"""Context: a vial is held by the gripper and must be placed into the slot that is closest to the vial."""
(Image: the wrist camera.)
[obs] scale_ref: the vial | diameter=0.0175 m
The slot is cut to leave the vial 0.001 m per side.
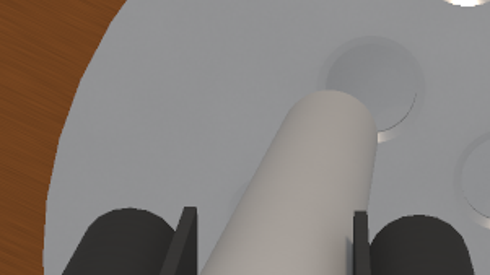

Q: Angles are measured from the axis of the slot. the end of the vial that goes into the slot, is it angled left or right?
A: right
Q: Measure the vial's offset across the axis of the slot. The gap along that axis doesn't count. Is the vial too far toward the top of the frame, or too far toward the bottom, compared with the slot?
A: Too far toward the top
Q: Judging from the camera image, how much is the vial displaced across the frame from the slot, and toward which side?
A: 8.4 mm toward the left
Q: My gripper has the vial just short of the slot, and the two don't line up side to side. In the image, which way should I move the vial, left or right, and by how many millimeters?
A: Right, 8.4 mm
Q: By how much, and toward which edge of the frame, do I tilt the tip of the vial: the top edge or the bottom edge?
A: 4° toward the top edge
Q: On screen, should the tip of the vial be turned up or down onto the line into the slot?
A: up
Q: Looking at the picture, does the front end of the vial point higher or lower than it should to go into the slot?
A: lower
